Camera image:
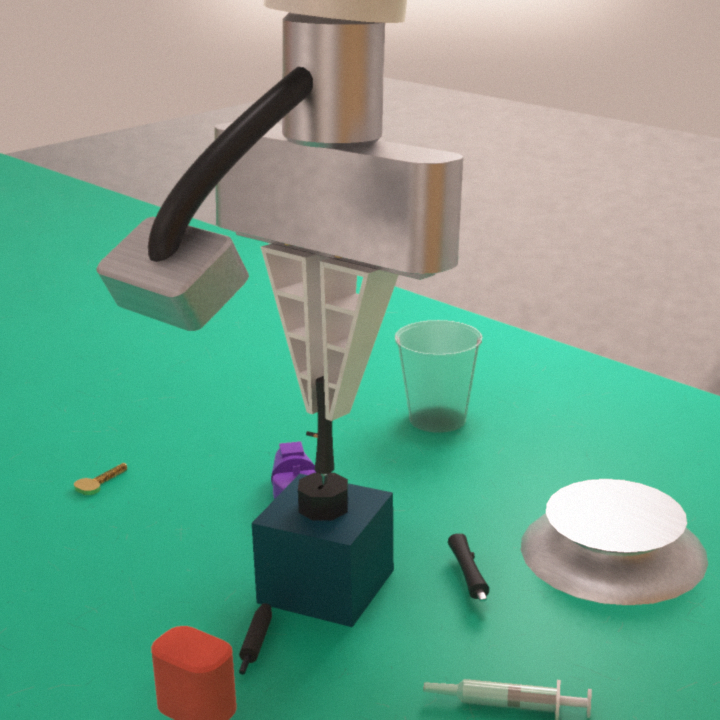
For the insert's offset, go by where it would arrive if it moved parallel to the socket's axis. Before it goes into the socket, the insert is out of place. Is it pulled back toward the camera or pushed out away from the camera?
Pulled back

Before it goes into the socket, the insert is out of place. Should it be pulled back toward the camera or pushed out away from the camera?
Pushed out

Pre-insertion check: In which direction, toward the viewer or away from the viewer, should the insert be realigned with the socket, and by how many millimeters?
Away from the viewer, 2.9 mm

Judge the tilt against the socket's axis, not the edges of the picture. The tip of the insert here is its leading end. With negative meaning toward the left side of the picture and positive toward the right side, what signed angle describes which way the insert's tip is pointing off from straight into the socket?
-3°

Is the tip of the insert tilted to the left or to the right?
The tip is tilted to the left.

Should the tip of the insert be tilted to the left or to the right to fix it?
The tip should be tilted to the right.

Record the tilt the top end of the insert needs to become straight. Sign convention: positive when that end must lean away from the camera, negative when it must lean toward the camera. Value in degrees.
-4°

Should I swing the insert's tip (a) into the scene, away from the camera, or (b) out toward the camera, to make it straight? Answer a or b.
a

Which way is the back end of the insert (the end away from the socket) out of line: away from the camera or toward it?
Away from the camera

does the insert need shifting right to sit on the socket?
no

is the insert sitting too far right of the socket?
yes

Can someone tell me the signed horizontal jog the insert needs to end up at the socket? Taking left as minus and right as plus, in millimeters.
-2.1 mm
